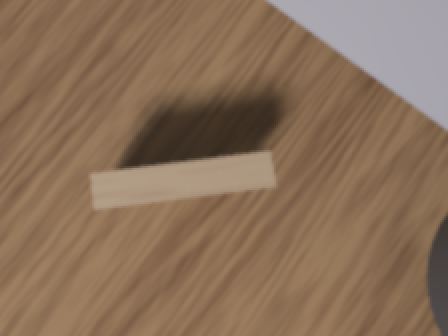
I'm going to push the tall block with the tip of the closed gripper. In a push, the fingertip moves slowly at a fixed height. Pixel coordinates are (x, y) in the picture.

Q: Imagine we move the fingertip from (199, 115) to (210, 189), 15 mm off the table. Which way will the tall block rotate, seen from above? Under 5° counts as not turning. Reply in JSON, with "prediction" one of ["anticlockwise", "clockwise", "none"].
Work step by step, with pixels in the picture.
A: In the picture, it goes mostly down.
The center of mass is at (176, 184). Projected to the push's height, it's at (172, 186).
The push's line passes right of the center of mass.
Pushing down, right of the center of mass, turns it clockwise.
Answer: {"prediction": "clockwise"}
